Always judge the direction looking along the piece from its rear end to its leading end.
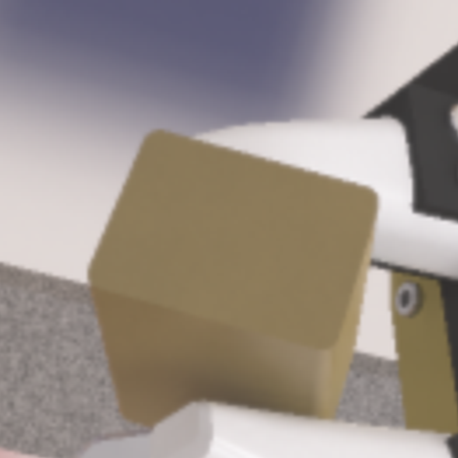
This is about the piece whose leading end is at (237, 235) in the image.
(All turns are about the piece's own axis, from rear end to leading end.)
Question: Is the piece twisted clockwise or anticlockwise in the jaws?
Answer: Anticlockwise
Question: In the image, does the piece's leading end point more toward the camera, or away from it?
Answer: Toward
